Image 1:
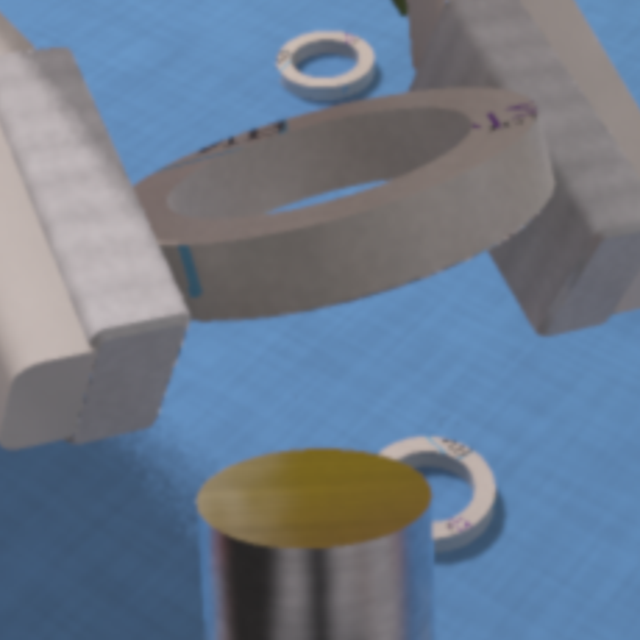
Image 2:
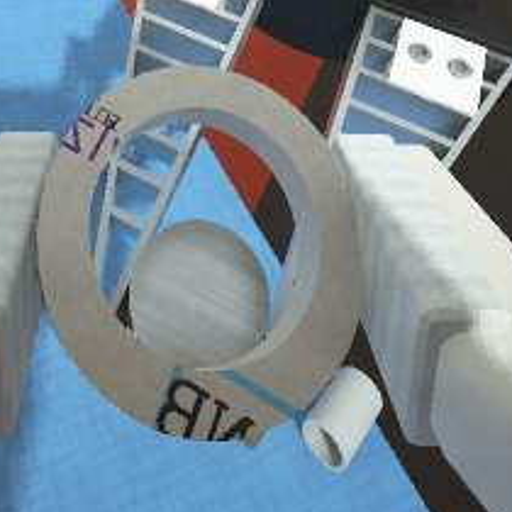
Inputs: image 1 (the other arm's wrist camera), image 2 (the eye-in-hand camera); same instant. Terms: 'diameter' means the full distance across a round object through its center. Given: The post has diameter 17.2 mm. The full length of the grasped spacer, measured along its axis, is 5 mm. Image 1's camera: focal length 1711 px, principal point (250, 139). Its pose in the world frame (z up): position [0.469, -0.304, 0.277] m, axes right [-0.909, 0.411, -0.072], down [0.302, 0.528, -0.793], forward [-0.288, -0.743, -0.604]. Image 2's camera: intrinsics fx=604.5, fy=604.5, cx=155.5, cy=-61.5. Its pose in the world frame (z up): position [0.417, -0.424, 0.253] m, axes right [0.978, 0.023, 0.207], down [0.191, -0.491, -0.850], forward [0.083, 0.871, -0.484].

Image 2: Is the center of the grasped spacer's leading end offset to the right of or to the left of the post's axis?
left
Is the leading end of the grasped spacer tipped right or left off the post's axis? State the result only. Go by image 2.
left
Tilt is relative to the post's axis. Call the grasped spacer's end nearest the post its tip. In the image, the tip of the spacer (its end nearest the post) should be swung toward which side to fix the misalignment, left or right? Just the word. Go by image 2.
right
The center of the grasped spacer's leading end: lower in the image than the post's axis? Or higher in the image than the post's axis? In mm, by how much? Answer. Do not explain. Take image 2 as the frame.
higher, 2 mm
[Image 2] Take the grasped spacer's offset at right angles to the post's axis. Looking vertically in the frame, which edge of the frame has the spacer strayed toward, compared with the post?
The top edge
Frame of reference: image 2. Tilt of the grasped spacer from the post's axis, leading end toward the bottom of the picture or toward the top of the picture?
up
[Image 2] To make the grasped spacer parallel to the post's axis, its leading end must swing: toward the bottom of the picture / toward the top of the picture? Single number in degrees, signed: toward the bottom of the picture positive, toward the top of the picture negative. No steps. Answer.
5
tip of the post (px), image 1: (314, 495)
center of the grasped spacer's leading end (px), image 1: (338, 232)
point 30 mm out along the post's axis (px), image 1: (295, 91)
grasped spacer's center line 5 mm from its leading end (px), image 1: (319, 165)
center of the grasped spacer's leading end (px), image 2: (193, 233)
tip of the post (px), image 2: (199, 295)
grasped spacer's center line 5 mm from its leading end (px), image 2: (206, 225)
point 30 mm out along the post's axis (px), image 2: (219, 234)
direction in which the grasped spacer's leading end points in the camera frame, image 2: [-0.19, 0.55, 0.82]
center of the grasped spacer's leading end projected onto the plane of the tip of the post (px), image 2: (185, 273)
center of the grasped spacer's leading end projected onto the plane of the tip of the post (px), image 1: (348, 501)
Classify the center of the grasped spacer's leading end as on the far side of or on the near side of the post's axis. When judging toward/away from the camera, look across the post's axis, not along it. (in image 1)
near side
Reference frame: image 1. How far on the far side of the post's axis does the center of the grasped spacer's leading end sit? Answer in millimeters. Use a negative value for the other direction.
-1
